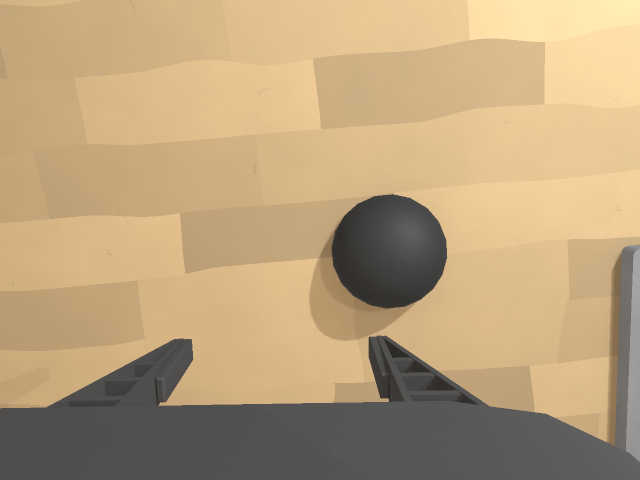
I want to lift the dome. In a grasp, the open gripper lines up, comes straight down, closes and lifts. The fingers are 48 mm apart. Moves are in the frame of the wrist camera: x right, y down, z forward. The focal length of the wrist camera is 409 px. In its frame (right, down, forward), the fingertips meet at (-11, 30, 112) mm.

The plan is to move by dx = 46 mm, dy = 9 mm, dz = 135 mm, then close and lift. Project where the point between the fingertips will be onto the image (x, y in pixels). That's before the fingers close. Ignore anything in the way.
(377, 304)

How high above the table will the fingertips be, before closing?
15 mm

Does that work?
No

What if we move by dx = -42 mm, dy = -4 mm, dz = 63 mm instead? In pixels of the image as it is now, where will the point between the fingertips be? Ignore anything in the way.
(197, 299)

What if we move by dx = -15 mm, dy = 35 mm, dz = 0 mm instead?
(226, 474)
